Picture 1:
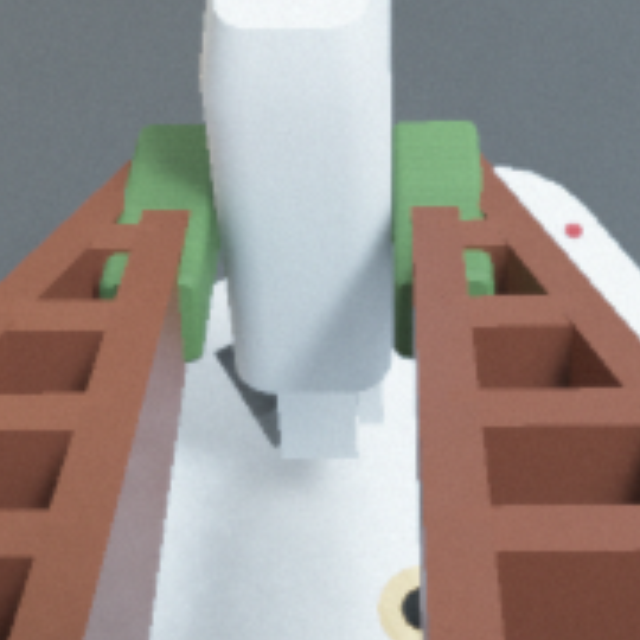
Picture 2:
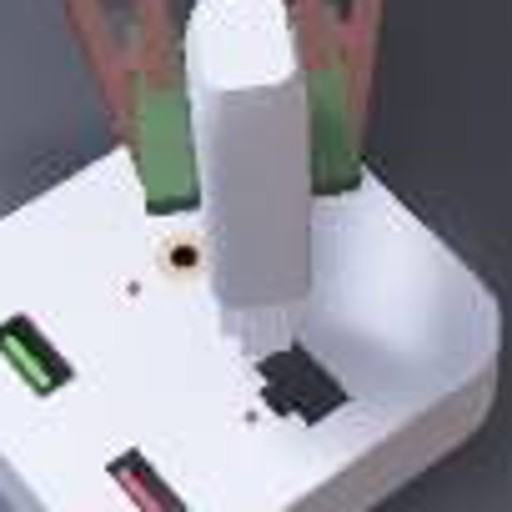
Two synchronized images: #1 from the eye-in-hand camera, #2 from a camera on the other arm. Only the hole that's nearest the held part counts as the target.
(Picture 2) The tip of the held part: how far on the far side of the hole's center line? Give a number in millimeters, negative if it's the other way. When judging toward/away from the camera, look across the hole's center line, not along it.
6
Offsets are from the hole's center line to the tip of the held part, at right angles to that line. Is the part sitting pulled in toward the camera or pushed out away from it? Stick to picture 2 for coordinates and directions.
Pushed out away from the camera, 6 mm.
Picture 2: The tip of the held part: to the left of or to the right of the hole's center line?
Left
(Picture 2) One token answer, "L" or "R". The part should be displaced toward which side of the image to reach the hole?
R
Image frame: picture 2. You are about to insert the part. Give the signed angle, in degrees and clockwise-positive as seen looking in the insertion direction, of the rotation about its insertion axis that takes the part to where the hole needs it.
-31°
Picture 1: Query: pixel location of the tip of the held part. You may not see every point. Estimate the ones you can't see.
(321, 402)
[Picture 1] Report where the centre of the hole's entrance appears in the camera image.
(276, 382)
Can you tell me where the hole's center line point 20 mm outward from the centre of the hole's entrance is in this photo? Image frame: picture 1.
(264, 255)
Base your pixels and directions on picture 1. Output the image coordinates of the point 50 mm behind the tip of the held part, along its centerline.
(296, 10)
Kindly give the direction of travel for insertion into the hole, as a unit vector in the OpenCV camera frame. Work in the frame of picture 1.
[0.02, 0.69, 0.72]
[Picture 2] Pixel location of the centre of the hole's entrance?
(302, 382)
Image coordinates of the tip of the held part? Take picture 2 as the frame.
(260, 317)
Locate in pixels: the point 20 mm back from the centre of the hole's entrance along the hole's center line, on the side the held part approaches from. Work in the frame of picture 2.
(299, 298)
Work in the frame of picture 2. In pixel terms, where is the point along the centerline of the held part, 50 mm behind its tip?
(245, 71)
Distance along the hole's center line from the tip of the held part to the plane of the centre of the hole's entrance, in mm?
7 mm
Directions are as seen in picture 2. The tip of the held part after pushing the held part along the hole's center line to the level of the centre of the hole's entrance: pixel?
(262, 345)
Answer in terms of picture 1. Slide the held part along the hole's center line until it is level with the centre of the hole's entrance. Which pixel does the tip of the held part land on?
(324, 443)
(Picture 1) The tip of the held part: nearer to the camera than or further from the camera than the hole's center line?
Nearer
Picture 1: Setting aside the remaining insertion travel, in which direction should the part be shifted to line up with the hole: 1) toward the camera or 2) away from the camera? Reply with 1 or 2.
2
